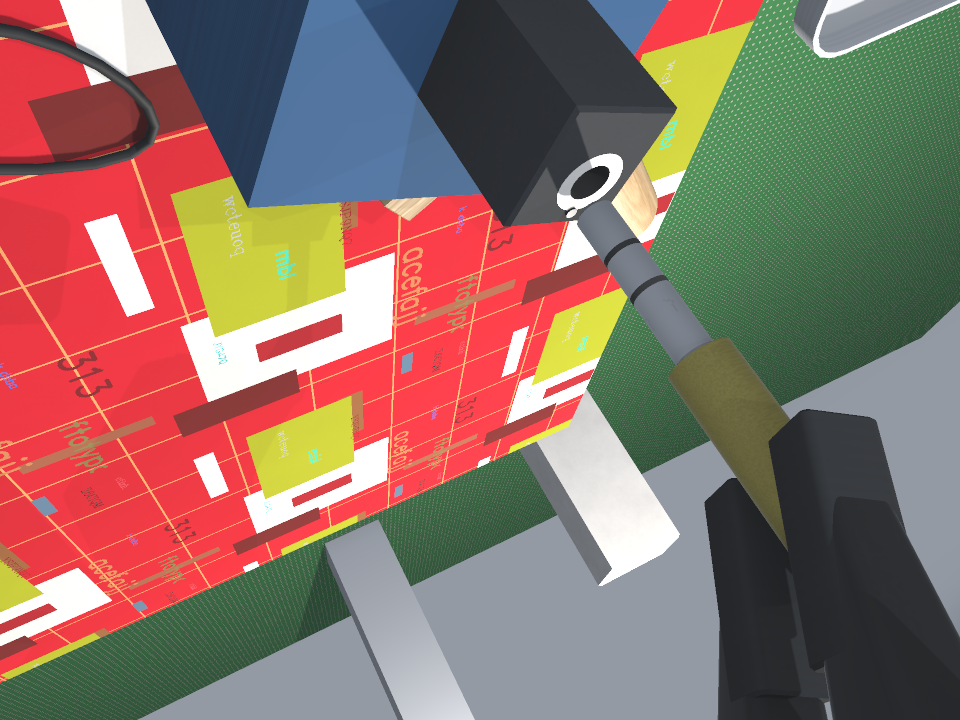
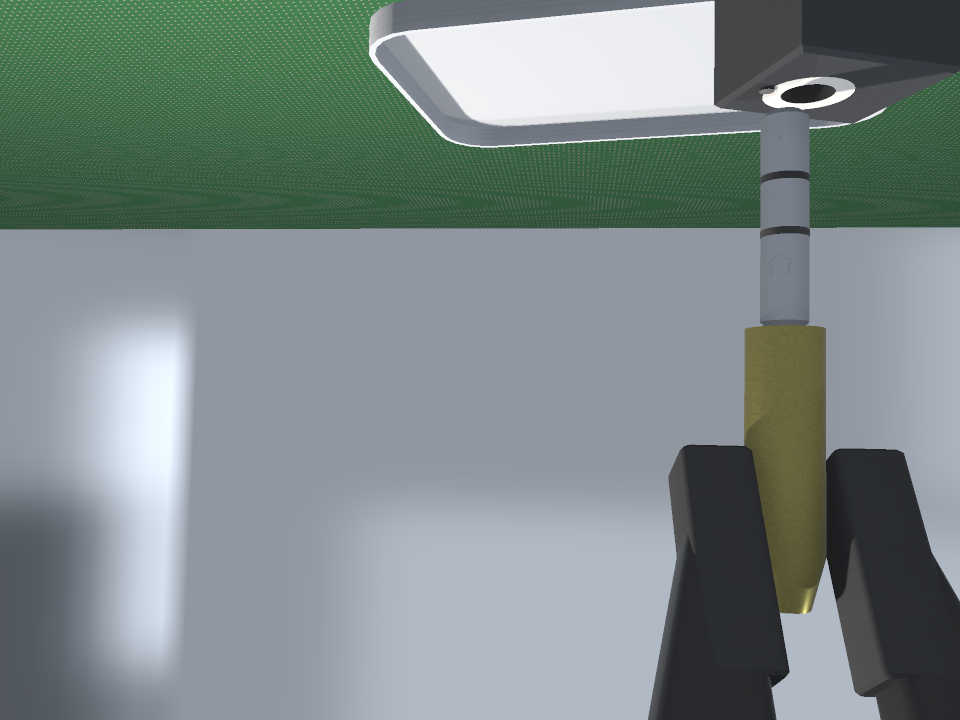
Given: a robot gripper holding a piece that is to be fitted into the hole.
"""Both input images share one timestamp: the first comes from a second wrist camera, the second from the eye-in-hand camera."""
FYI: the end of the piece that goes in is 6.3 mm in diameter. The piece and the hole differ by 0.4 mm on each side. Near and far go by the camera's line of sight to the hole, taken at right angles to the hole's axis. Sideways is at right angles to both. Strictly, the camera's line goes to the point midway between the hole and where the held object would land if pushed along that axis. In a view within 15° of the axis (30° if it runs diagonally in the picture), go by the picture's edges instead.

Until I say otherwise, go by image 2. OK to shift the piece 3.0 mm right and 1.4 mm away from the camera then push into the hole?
Yes. It's already straight, so go ahead.
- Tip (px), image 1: (591, 210)
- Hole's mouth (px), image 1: (589, 182)
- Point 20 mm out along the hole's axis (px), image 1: (660, 278)
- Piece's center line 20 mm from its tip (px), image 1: (661, 306)
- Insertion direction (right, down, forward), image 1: [-0.46, -0.79, 0.40]
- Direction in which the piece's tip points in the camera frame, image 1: [-0.46, -0.79, 0.40]
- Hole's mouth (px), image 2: (807, 93)
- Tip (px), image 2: (784, 112)
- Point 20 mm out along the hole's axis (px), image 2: (808, 236)
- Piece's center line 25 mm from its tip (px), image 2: (784, 292)
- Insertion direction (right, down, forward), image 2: [0.02, -1.00, 0.06]
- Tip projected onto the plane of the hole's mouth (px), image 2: (784, 92)
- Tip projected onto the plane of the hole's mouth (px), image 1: (582, 197)
